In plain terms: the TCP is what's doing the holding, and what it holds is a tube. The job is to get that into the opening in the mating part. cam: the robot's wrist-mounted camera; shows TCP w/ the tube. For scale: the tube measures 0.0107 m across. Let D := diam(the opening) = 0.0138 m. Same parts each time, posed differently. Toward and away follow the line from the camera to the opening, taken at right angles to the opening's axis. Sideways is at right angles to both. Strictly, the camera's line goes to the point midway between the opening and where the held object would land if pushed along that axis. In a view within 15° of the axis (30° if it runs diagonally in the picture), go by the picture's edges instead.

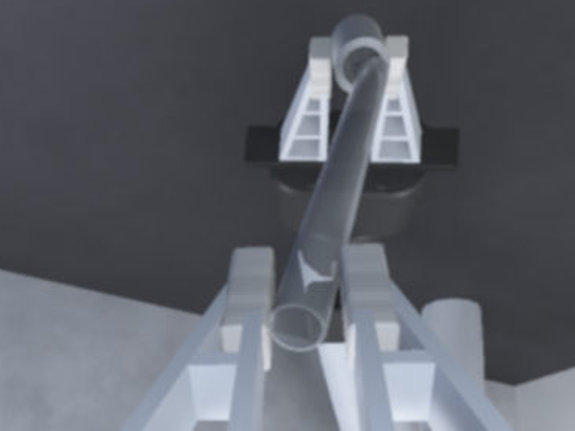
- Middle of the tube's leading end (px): [373, 72]
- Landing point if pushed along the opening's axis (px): [372, 69]

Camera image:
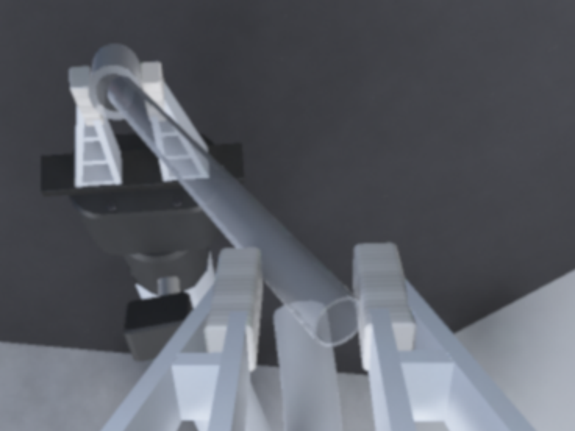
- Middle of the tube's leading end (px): [122, 91]
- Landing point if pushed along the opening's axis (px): [123, 80]

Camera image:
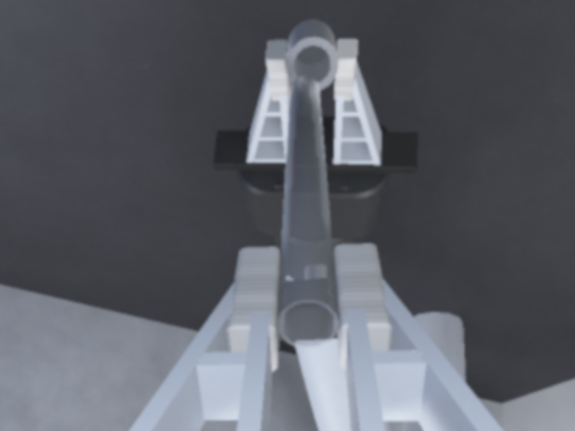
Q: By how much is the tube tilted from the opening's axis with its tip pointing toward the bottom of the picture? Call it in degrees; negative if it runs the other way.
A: 0
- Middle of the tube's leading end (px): [304, 91]
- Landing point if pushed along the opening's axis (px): [304, 80]

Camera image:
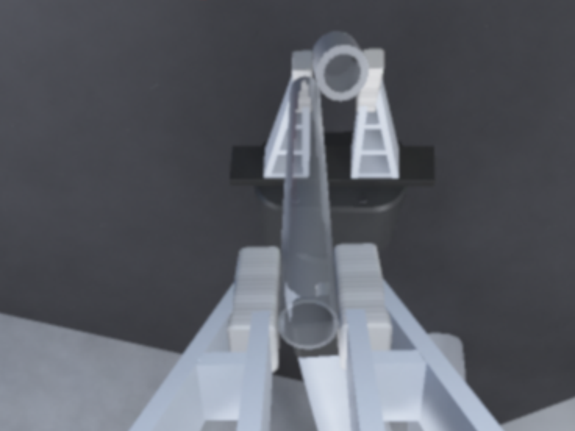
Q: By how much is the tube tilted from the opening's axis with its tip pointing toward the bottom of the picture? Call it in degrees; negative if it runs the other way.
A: -3
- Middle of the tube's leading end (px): [304, 91]
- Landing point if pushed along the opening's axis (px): [302, 83]

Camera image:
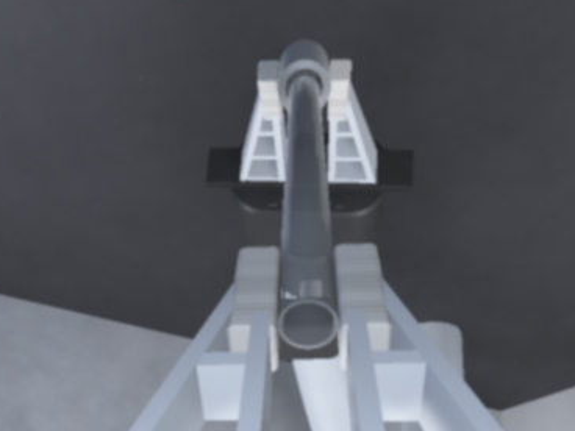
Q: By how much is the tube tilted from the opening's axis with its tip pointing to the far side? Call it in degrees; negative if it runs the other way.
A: 0
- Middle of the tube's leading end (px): [304, 91]
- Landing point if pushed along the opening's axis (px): [304, 88]

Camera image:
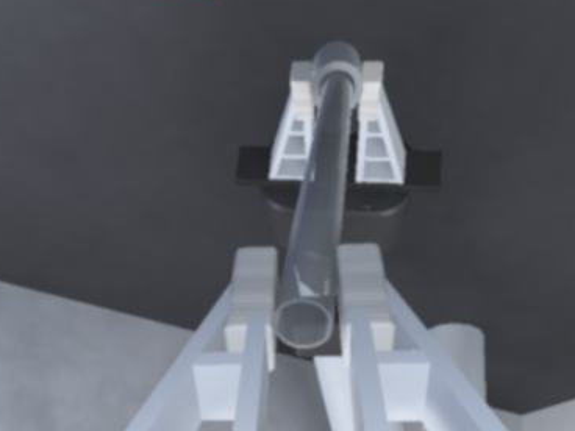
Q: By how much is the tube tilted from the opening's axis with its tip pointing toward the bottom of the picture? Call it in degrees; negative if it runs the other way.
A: 0
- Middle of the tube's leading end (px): [337, 91]
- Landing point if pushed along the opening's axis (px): [336, 82]

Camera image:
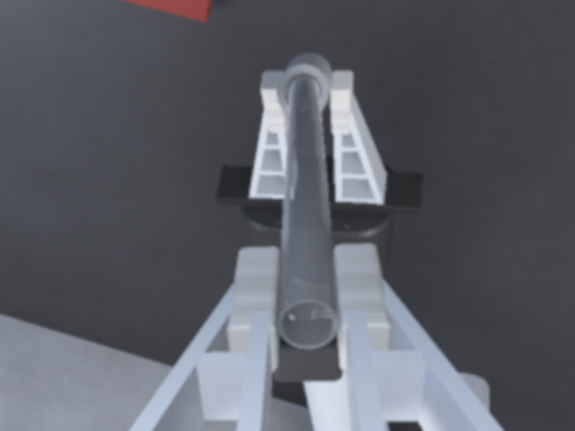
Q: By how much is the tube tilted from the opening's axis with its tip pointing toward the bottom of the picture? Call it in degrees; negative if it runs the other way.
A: -6
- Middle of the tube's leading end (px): [304, 91]
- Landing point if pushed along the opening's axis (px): [305, 87]
